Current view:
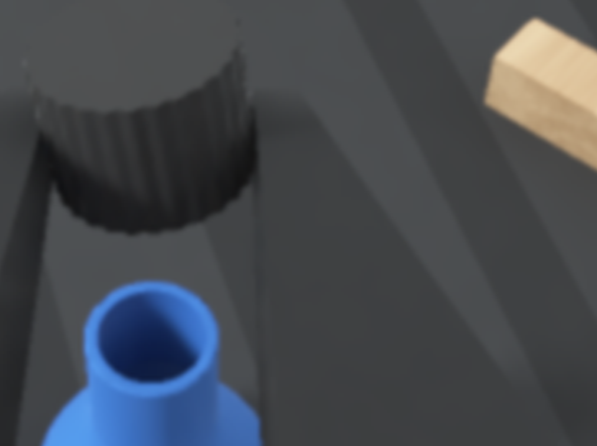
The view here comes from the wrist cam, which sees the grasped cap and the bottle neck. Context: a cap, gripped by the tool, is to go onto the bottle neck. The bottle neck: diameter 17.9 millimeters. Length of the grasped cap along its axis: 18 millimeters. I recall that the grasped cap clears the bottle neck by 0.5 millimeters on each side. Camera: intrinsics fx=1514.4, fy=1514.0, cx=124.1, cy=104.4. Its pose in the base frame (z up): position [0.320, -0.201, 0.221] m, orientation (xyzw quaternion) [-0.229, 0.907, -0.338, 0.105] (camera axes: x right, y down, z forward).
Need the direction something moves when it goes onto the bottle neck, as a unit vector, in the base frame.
[0.00, 0.00, -1.00]

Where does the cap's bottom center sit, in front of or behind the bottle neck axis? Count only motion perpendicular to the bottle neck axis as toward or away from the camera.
behind

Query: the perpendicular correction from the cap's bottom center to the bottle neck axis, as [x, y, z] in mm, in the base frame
[-0.6, 3.6, 0.0]

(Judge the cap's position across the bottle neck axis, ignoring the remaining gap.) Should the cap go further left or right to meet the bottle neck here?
left

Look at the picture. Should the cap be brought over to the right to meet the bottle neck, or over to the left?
left

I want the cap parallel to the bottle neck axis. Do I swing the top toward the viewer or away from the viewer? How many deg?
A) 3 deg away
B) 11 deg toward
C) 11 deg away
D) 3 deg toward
B

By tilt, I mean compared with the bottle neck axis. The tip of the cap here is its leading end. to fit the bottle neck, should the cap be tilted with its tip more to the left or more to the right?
left

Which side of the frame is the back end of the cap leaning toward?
Left
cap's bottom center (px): (155, 164)
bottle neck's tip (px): (151, 336)
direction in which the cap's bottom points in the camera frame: [0.17, 0.78, 0.60]

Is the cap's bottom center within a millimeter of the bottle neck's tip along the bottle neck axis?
no
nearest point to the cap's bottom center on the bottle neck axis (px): (145, 187)
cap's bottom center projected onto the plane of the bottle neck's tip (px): (160, 314)
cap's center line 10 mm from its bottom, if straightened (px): (154, 109)
